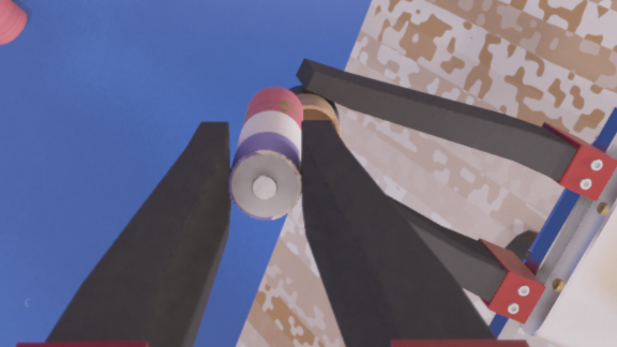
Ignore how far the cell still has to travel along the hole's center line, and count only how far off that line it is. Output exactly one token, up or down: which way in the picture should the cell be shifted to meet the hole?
down
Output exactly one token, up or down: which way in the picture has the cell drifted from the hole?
up
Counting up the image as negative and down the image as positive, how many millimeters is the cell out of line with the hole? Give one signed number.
-10.1 mm
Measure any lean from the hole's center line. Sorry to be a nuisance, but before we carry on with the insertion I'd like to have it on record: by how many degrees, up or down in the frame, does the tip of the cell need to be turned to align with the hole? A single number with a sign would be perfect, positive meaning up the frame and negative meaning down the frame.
-4°
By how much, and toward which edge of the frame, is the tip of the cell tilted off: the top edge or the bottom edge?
4° toward the top edge
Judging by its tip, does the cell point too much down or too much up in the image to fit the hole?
up
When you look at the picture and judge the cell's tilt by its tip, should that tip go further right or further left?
The tip should go further left.
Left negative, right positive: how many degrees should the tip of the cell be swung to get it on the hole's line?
-3°
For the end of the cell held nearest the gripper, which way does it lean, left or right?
left
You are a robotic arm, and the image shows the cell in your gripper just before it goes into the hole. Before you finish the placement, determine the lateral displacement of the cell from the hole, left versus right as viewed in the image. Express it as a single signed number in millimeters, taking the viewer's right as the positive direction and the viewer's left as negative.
-11.8 mm
